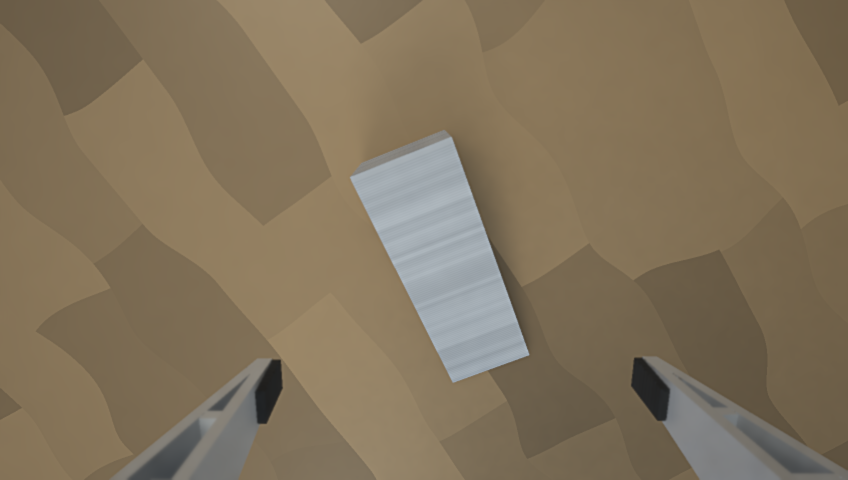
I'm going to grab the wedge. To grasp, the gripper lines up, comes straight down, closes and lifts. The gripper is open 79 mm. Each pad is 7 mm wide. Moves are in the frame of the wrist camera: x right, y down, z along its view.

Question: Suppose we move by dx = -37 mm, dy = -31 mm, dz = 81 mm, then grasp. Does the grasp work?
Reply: No.
